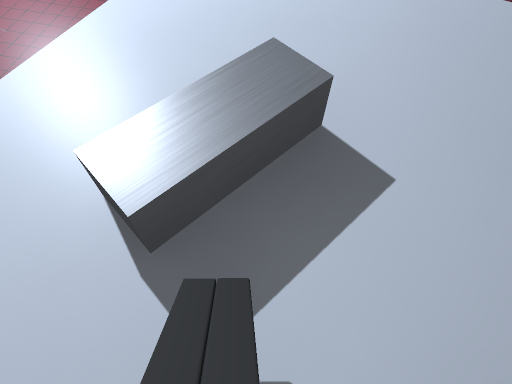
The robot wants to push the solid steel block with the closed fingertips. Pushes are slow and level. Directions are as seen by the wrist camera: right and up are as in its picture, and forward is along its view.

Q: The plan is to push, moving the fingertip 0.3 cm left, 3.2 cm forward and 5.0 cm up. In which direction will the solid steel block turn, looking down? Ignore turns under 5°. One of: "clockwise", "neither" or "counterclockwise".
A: clockwise

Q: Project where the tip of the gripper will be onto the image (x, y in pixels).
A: [219, 144]
